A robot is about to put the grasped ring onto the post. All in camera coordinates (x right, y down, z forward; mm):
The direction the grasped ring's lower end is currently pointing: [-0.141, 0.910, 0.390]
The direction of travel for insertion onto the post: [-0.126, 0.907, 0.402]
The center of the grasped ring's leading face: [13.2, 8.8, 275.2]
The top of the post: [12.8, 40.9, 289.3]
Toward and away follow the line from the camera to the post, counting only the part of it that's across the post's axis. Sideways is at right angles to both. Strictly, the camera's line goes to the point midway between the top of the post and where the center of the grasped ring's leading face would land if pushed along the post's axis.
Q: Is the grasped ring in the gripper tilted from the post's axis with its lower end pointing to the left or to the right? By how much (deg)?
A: 1 deg left
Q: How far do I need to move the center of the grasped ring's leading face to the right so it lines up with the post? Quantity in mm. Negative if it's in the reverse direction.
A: +4
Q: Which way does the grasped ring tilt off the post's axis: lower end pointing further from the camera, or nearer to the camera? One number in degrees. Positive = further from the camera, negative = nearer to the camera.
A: -1
